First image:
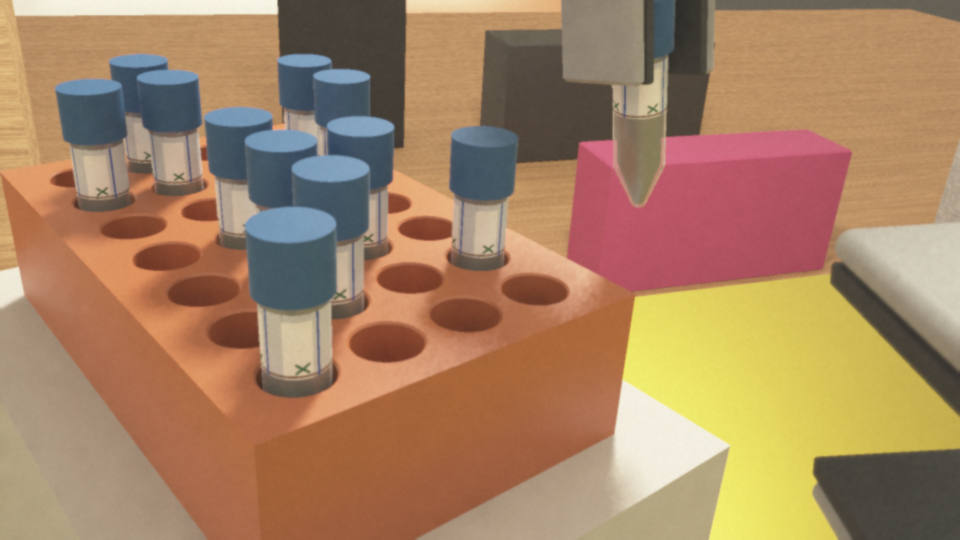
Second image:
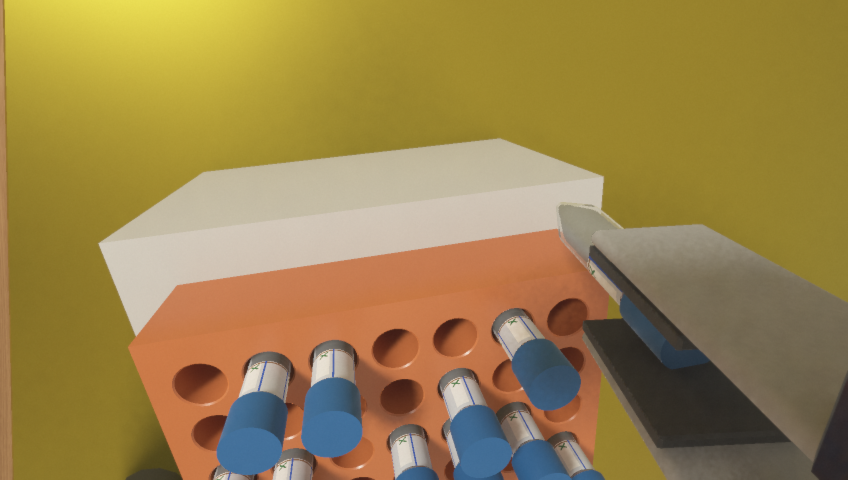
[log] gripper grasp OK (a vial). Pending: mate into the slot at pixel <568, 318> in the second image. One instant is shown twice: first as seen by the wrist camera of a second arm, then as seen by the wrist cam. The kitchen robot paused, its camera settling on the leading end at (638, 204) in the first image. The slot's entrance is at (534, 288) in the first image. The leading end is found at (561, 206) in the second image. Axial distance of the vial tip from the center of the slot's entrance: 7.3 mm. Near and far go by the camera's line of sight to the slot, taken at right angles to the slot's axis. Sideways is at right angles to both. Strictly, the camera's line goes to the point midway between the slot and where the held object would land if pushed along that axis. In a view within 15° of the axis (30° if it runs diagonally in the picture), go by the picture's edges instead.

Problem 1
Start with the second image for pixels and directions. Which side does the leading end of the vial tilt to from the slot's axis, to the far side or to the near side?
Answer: near side

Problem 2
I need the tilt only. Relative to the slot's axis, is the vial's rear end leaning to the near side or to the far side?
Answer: far side

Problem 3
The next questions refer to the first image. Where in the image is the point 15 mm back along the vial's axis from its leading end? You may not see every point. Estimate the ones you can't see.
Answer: (639, 148)

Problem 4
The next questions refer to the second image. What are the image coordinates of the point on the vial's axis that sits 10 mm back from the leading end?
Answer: (579, 224)

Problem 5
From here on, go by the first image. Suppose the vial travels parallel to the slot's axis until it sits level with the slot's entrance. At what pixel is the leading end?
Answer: (634, 232)

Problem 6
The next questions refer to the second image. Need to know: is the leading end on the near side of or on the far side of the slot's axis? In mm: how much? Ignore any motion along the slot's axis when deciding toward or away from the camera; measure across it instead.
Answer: 35.0 mm to the near side

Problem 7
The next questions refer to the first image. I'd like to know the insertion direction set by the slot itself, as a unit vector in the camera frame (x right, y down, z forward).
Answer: [-0.05, 0.89, 0.44]

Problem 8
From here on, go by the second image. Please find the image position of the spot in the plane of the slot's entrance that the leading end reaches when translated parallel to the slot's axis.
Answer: (548, 199)

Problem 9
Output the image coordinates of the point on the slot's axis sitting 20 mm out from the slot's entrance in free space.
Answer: (603, 355)

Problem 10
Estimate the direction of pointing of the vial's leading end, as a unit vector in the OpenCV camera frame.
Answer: [-0.19, -0.51, 0.84]

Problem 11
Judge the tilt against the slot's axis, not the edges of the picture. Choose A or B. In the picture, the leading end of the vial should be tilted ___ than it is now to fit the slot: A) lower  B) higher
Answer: A
